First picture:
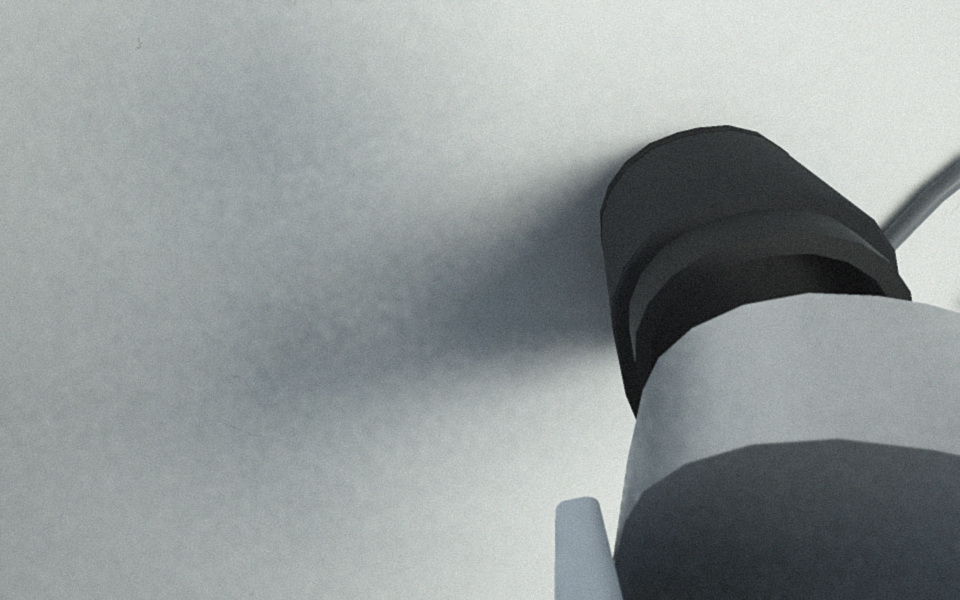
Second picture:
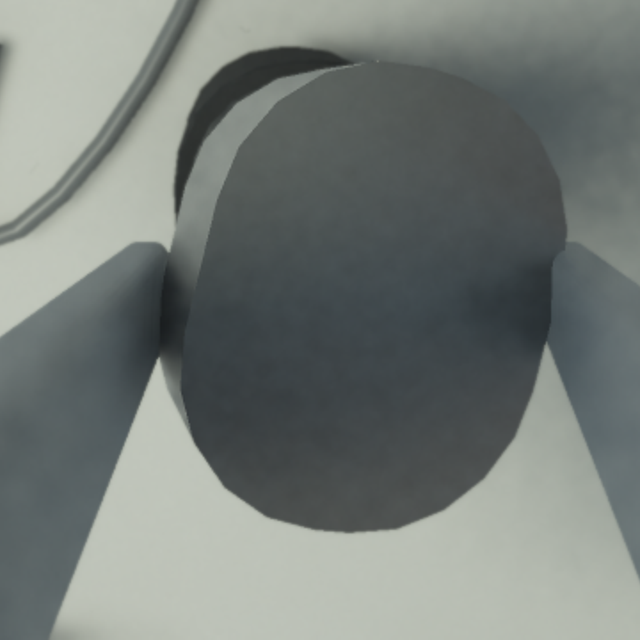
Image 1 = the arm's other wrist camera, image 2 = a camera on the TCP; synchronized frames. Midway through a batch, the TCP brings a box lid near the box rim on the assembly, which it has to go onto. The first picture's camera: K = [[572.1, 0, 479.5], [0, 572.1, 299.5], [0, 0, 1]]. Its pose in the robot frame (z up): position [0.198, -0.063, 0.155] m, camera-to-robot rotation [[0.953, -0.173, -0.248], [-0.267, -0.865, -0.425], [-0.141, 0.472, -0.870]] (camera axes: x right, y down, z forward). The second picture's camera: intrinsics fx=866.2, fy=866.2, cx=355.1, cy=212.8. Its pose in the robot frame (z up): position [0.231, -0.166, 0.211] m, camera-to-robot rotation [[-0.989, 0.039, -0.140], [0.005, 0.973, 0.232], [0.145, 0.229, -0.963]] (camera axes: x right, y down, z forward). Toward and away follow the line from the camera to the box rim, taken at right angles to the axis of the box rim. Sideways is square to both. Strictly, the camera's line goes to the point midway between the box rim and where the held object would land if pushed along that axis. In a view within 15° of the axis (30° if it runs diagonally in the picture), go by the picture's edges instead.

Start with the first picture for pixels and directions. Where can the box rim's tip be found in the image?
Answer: (770, 382)
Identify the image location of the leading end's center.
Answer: (809, 464)
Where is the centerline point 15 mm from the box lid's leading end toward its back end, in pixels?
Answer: (825, 565)
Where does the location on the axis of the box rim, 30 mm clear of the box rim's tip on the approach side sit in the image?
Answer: (844, 531)
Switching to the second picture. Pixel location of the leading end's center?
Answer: (331, 273)
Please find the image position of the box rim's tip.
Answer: (318, 242)
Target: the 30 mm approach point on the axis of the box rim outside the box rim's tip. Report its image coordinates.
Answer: (341, 301)
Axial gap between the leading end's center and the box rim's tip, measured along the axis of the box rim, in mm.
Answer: 18.5 mm
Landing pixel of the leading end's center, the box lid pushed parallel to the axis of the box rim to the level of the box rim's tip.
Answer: (318, 240)
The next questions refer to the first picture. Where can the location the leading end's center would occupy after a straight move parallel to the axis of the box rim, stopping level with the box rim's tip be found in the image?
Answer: (769, 384)
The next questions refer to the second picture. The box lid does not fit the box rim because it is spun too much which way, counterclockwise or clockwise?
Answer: clockwise
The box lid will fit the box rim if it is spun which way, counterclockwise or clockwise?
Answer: counterclockwise
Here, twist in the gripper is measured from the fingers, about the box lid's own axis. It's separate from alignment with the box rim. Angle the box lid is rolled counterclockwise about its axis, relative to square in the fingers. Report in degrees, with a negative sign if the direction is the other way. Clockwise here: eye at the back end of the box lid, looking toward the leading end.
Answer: -14.8
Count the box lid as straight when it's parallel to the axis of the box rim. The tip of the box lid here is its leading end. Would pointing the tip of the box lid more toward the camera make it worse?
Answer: No
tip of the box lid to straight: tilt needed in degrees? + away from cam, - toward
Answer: -1.8°
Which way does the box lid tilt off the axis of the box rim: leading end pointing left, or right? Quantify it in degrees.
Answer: Left, 13.7°
